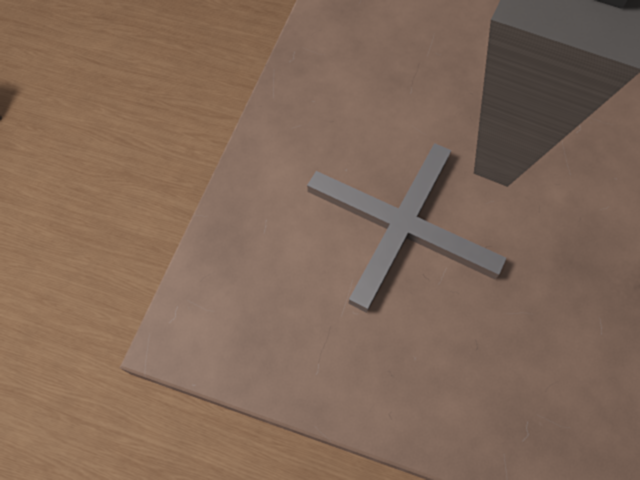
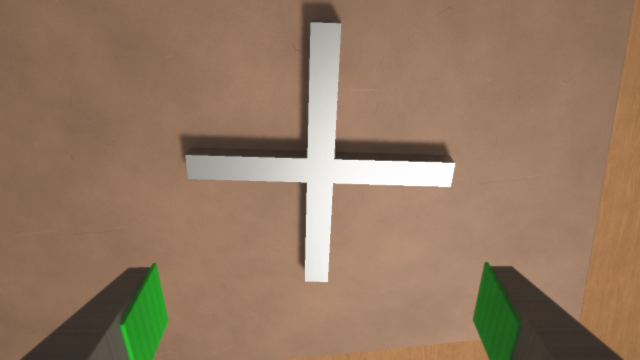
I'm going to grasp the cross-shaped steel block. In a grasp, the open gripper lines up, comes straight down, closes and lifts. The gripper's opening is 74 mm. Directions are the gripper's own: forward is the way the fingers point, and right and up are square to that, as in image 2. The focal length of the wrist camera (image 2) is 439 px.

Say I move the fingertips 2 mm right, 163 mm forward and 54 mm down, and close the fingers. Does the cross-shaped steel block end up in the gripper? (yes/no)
no
